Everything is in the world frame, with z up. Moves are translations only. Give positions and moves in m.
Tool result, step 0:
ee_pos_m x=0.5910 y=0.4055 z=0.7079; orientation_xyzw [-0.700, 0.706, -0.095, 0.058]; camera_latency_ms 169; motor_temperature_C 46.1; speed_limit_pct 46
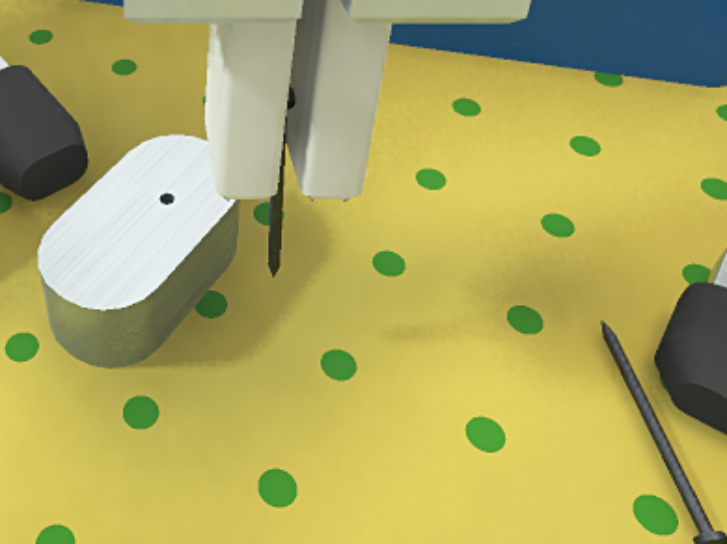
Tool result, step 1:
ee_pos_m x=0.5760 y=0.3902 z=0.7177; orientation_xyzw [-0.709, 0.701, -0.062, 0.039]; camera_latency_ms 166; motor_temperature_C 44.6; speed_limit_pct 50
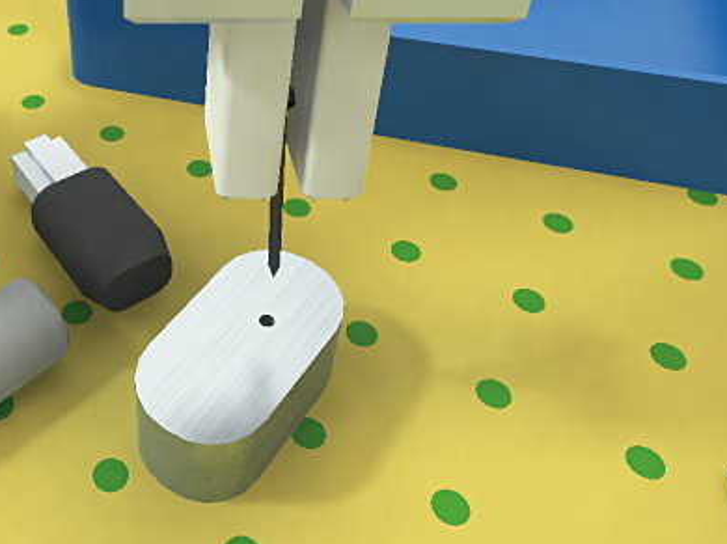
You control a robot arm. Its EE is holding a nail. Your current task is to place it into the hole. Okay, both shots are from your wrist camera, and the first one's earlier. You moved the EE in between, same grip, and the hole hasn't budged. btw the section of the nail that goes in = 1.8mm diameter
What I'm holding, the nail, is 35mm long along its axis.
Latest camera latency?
166 ms
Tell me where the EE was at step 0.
x=0.5910 y=0.4055 z=0.7079
